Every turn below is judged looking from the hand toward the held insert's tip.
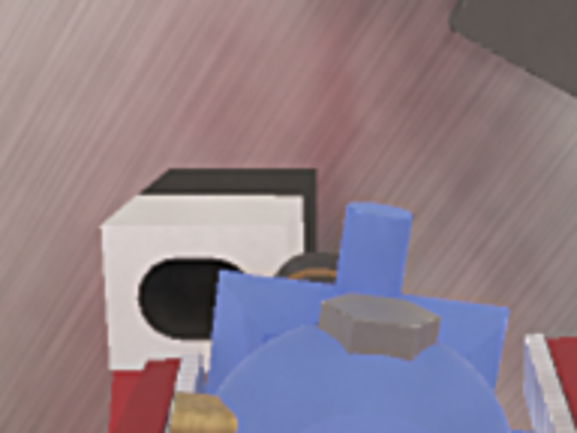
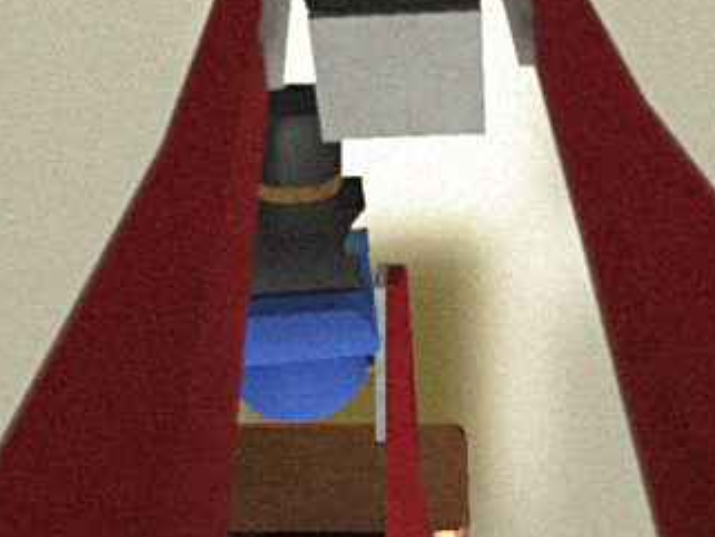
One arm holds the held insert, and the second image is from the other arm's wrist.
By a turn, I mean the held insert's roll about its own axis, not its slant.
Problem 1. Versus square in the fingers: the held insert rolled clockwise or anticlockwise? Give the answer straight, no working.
clockwise
